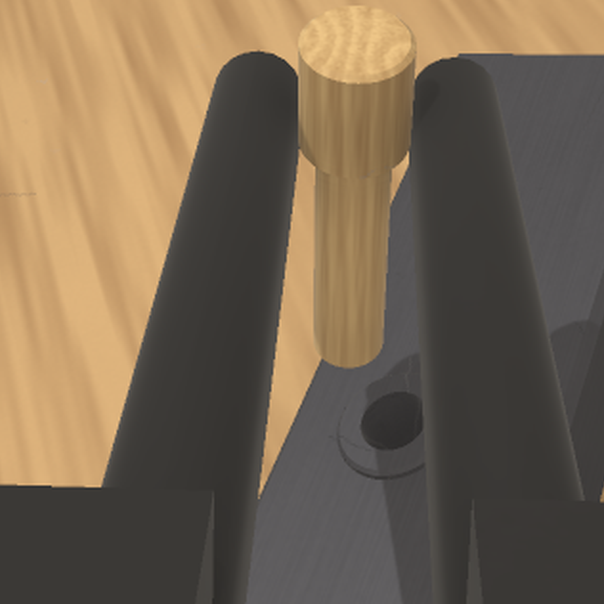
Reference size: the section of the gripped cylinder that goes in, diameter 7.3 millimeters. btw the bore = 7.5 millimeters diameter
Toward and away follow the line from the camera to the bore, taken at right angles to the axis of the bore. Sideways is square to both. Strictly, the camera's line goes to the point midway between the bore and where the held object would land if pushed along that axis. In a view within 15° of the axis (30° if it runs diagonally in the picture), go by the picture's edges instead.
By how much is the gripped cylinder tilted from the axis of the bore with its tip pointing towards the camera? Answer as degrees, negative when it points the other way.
-8

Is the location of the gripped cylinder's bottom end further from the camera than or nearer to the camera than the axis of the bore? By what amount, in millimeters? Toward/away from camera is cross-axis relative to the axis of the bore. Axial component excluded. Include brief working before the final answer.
Tip at (348, 343), bore at (393, 420)
Gap along the axis ≈ 12.0 mm
Pushed straight in, it lands at (382, 414)
Its miss has a component of 10.7 px further from the camera
Scale that way ≈ 7.25 px/mm
Offset = 10.7 / 7.25 = 1.5 mm
So: 1.5 mm further

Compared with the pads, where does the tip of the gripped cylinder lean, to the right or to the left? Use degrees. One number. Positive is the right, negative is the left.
0

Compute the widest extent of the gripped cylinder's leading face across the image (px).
58

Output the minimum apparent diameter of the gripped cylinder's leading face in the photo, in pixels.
46

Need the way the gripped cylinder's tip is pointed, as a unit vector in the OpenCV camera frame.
[-0.03, 0.80, 0.60]

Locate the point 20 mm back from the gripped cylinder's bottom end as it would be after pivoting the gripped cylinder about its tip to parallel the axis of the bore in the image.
(284, 211)
